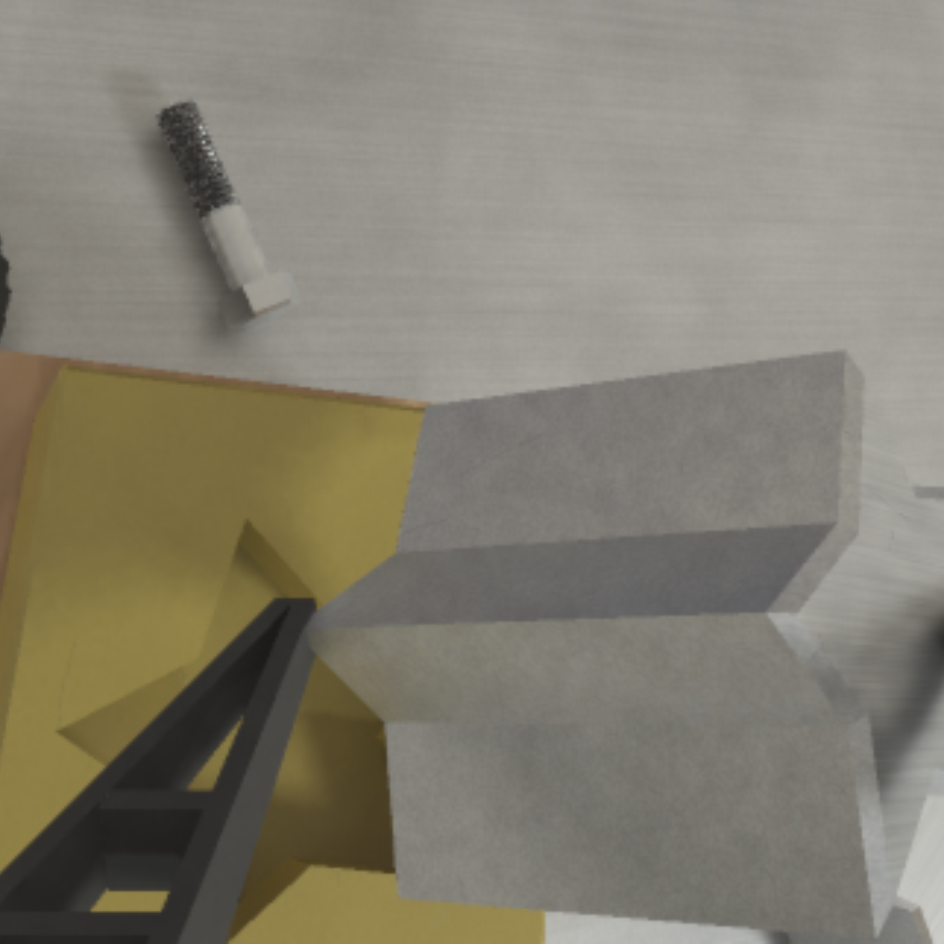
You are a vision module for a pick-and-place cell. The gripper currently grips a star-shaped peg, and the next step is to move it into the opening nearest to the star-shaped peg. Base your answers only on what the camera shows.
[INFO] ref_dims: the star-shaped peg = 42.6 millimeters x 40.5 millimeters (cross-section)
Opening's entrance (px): (287, 737)
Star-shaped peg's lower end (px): (450, 640)
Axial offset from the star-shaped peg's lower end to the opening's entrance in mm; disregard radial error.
Unclear when looking along the axis: about 19 to 37 mm. A look from the side would settle it.
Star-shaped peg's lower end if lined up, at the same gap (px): (352, 741)
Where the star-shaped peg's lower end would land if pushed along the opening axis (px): (375, 650)
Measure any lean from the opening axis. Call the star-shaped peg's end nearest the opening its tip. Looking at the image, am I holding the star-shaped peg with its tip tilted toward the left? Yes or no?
Yes
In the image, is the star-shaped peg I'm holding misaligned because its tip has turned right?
No
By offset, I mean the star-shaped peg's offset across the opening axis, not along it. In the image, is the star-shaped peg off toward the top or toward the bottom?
Top
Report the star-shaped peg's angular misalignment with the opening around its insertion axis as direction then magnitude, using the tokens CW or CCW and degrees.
CCW 2
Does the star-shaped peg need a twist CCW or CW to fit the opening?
It needs a 2° twist CW.
